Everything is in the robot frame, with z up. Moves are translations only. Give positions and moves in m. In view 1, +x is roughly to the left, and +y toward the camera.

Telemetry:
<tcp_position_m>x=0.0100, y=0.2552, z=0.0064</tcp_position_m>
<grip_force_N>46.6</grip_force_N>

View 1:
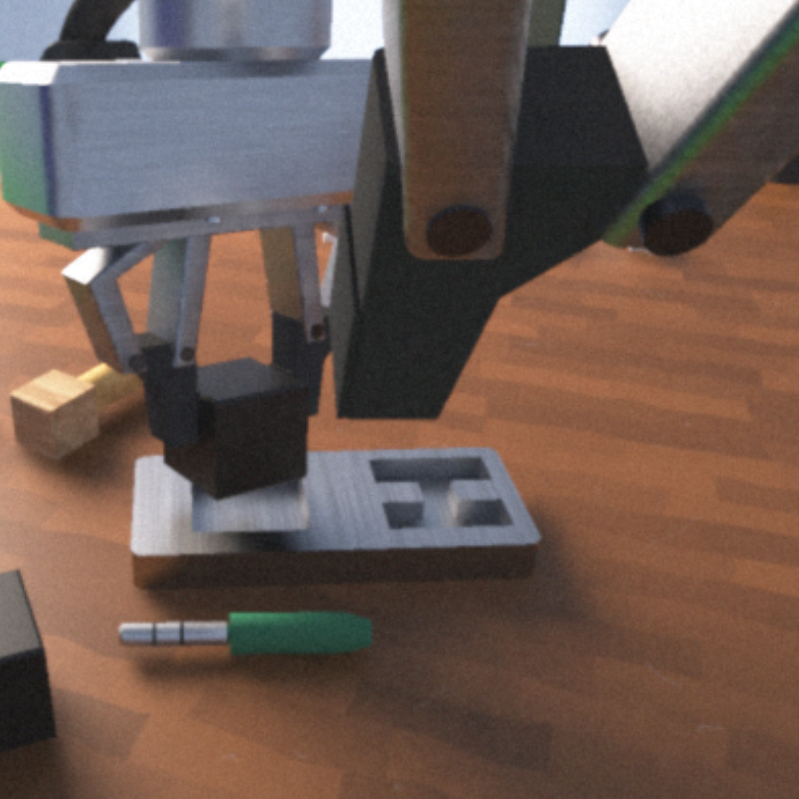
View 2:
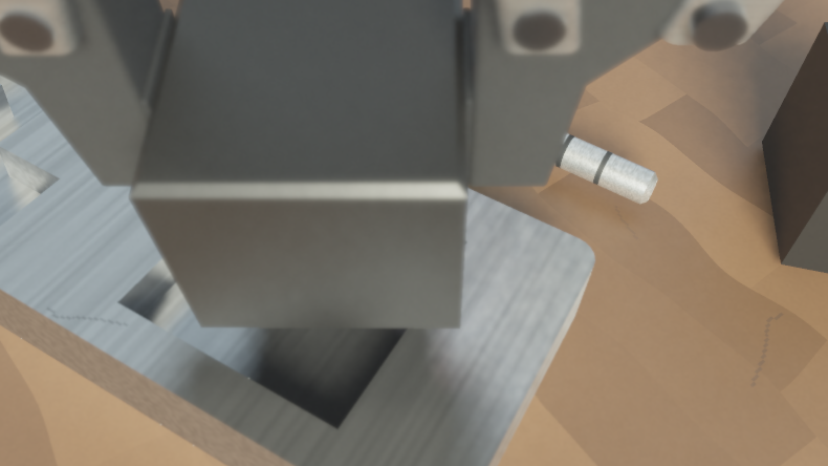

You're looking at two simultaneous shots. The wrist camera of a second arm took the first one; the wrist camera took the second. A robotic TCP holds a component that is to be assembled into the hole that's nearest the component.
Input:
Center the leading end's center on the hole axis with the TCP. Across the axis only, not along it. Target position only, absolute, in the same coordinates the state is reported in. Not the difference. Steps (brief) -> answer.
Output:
Now at x=0.0100, y=0.2552, z=0.0064
Move by x=-0.0047, y=-0.0028, z=0.0000
x: 0.0100 - 0.0047 = 0.0053
y: 0.2552 - 0.0028 = 0.2524
z: 0.0064 + 0.0000 = 0.0064
Answer: x=0.0053, y=0.2524, z=0.0064
